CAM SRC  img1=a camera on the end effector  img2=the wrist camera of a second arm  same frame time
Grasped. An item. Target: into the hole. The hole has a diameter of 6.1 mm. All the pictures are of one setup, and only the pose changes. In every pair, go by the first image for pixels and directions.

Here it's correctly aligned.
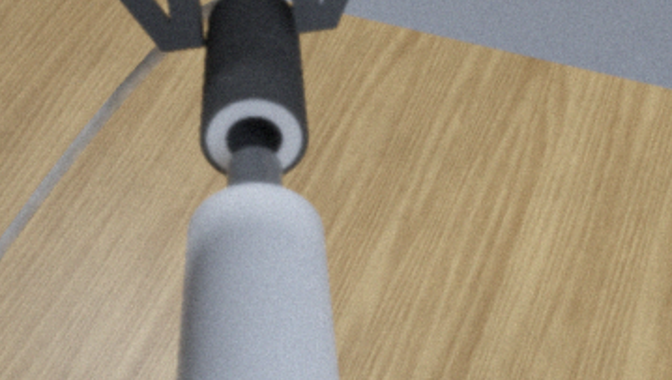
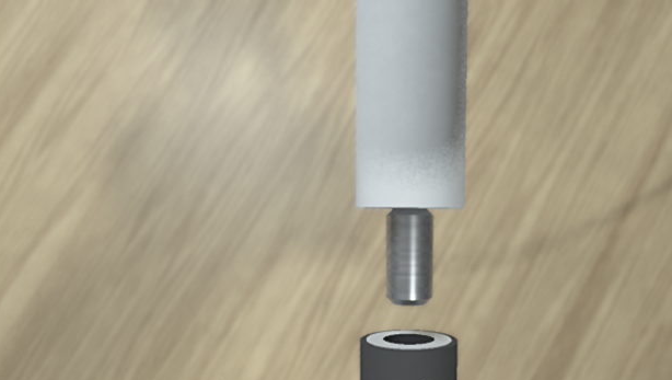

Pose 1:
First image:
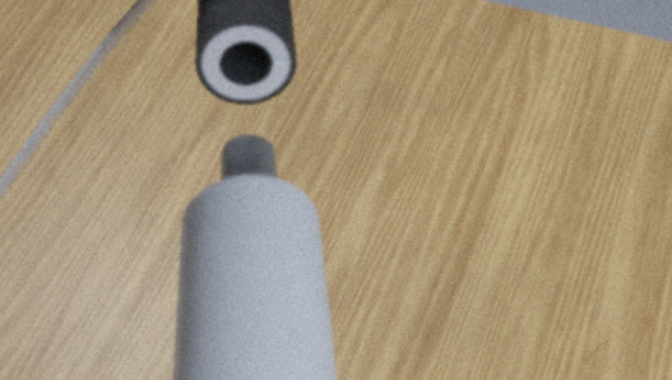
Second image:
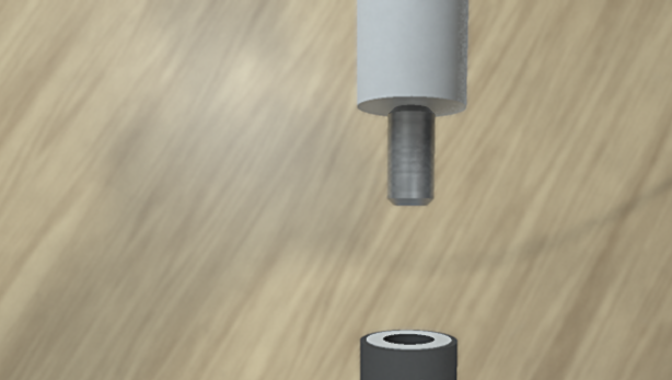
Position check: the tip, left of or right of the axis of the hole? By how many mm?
0 mm
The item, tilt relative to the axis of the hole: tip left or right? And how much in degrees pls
0 deg
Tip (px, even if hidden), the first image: (248, 150)
